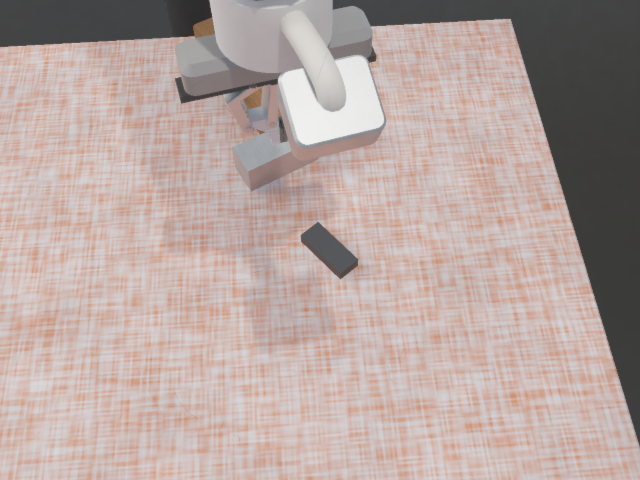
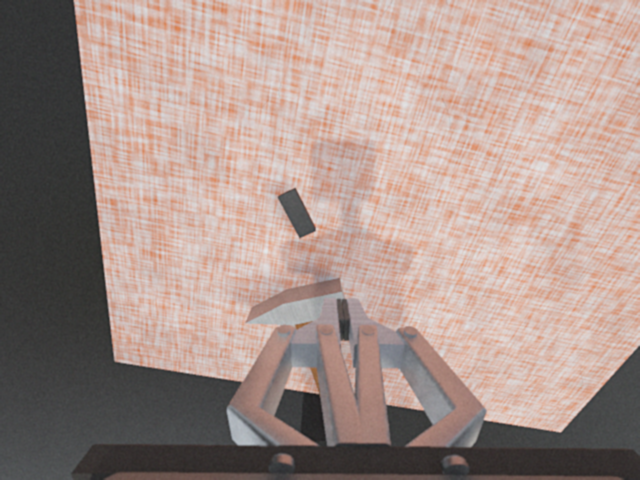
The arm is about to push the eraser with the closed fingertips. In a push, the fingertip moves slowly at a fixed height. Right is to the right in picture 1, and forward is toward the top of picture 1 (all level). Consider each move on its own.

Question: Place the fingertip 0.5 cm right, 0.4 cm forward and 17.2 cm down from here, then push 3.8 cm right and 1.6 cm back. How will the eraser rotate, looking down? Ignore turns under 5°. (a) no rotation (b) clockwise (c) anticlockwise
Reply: c

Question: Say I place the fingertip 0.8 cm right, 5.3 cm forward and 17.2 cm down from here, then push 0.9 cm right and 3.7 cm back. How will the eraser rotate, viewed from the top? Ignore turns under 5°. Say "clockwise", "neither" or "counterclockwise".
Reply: counterclockwise

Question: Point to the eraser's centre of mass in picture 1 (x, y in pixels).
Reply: [329, 250]

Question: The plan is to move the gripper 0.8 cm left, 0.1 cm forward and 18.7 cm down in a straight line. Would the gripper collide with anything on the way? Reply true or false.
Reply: true

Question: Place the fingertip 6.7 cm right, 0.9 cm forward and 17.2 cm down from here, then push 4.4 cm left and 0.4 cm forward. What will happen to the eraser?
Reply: It slides, and turns clockwise by about 25° (seen from above).
